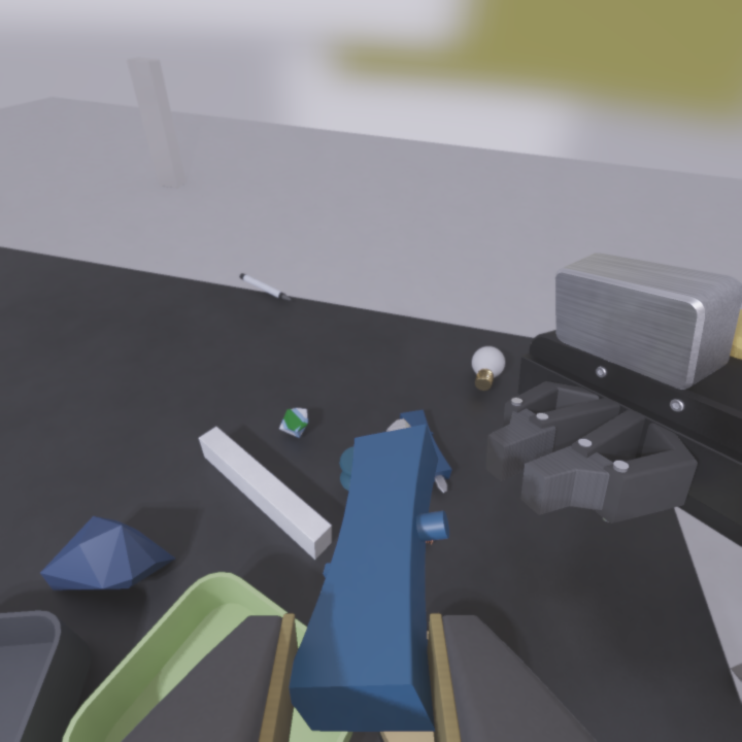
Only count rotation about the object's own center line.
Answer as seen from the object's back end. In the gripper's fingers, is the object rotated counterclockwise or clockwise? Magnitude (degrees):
counterclockwise, 19°
